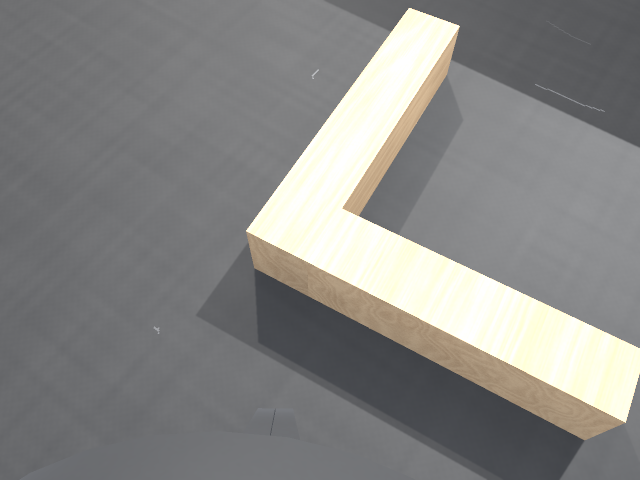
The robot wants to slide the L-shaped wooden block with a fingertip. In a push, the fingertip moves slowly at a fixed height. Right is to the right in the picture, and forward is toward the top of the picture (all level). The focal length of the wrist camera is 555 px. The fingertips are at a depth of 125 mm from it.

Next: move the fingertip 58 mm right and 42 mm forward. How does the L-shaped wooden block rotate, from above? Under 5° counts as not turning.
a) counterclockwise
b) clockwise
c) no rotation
a

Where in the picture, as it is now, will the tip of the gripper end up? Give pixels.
(502, 252)

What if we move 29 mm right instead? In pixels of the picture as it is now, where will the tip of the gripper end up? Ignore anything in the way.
(406, 417)

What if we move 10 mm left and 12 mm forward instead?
(233, 366)

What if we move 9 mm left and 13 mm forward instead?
(238, 361)

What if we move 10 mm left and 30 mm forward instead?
(240, 293)
